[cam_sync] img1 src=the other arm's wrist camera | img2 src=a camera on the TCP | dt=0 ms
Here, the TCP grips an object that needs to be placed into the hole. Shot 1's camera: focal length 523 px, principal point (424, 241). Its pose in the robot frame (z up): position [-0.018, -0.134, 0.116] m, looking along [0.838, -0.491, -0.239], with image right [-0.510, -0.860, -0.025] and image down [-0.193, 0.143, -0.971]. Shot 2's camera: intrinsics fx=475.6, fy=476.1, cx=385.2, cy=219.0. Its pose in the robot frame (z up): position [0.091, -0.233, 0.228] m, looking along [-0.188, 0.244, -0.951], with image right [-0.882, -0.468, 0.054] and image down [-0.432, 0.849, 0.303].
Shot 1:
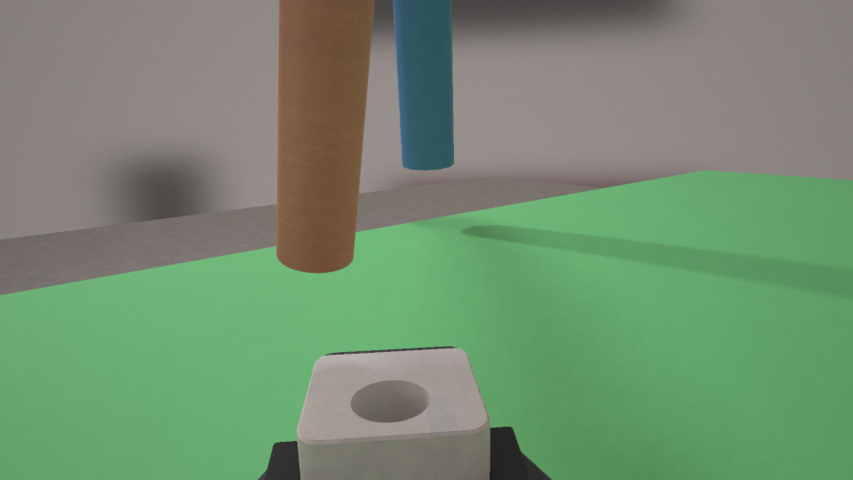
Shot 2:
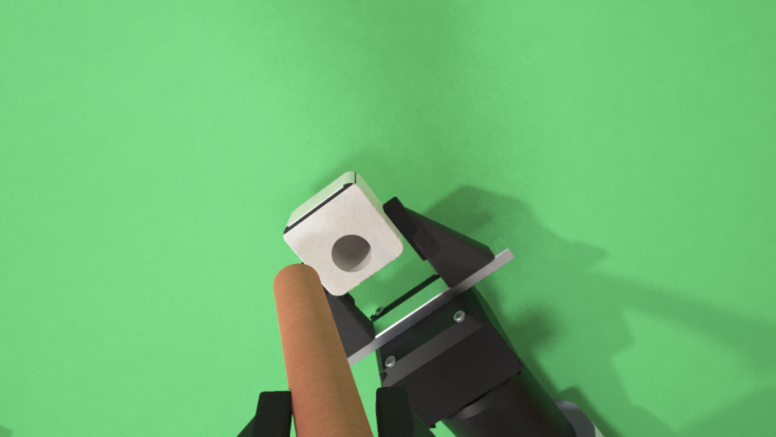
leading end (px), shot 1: (315, 254)
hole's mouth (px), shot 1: (390, 399)
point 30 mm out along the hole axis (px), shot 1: (383, 248)
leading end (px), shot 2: (296, 284)
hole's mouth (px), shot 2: (351, 253)
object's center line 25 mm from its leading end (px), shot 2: (308, 329)
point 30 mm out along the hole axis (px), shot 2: (350, 289)
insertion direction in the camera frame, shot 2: [-0.06, -0.30, 0.95]
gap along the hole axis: 27 mm
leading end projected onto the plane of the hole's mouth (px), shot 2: (305, 253)
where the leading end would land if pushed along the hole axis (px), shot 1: (324, 377)
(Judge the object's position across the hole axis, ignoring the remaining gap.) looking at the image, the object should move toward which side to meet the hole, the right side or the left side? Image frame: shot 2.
the right side
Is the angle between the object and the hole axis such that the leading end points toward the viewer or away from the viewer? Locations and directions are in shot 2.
toward
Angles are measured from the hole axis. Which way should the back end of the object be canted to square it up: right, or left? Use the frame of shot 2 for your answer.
It should be canted left.
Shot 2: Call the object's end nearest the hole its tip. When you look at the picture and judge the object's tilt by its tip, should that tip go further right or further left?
The tip should go further right.
